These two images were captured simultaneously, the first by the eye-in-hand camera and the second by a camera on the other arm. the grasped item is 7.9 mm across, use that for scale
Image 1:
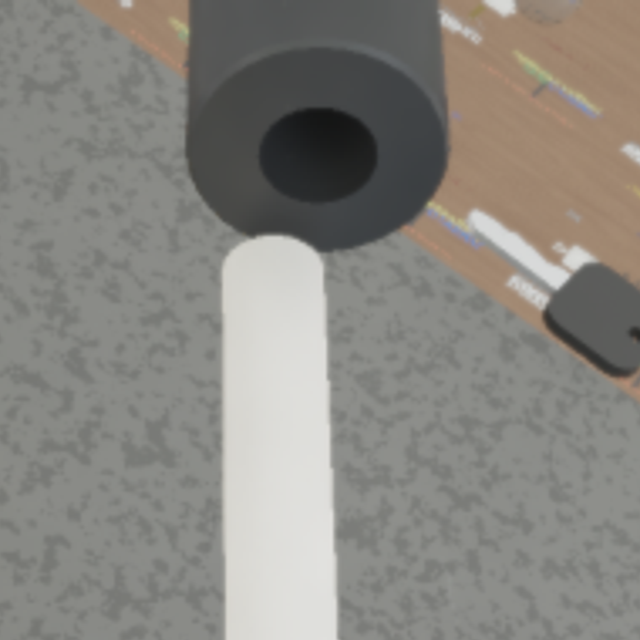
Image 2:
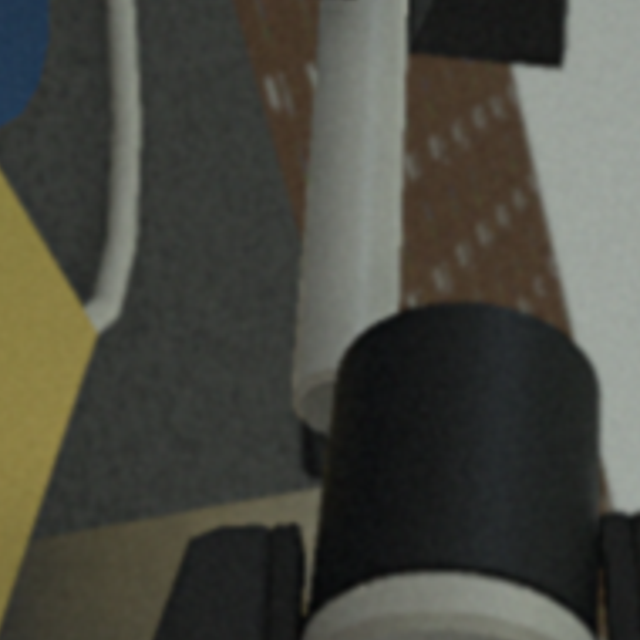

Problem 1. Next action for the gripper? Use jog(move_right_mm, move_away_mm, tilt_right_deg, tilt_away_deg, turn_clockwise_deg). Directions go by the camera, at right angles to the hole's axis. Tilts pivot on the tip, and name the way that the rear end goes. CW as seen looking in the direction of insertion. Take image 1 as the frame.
jog(3.6, -9.7, 0, -3, 0)
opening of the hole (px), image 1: (318, 156)
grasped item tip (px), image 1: (272, 266)
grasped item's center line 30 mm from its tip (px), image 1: (280, 589)
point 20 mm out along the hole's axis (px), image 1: (324, 361)
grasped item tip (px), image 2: (343, 408)
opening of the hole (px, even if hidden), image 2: (468, 391)
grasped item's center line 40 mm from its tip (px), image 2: (361, 64)
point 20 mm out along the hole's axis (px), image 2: (480, 202)
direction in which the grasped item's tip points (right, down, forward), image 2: [0.01, 0.83, -0.55]
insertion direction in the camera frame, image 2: [-0.04, 0.83, -0.56]
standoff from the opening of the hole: 1.1 mm
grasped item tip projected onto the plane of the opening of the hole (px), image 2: (342, 419)
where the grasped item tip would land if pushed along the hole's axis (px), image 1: (272, 255)
